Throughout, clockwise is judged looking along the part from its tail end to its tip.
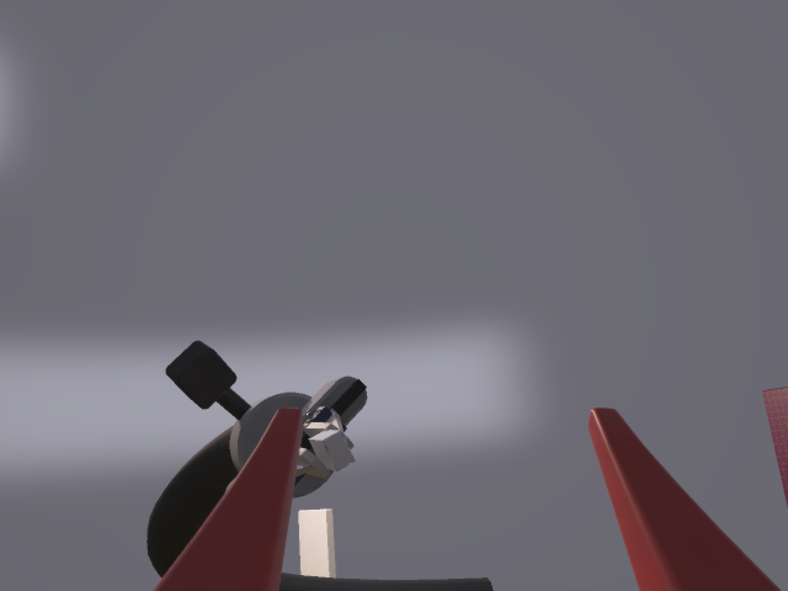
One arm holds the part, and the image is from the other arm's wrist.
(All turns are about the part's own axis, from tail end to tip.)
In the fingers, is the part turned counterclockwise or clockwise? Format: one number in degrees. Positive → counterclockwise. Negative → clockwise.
+19
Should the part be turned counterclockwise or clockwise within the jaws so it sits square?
clockwise
